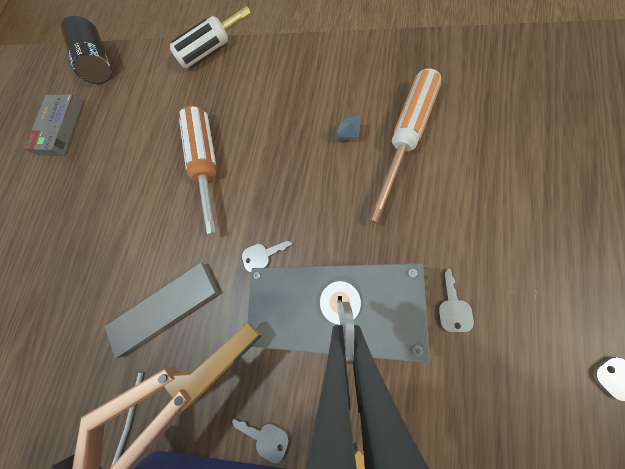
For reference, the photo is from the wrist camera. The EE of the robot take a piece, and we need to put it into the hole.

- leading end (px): [338, 302]
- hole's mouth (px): [339, 302]
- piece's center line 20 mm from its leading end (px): [343, 319]
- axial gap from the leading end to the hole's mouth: 28.1 mm
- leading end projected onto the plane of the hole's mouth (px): [352, 303]
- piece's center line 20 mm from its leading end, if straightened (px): [325, 300]

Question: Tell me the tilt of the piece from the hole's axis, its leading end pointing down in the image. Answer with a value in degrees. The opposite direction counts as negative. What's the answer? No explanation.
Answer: -22

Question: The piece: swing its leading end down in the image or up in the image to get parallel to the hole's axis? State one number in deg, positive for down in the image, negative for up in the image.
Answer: 22

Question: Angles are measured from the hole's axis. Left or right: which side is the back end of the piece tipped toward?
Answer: Right

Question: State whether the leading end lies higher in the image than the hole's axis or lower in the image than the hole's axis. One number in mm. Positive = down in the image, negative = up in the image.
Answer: 0.6

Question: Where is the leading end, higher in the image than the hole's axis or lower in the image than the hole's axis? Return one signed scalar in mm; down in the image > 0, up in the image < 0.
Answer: 0.6
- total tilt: 30°
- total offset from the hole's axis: 7.7 mm
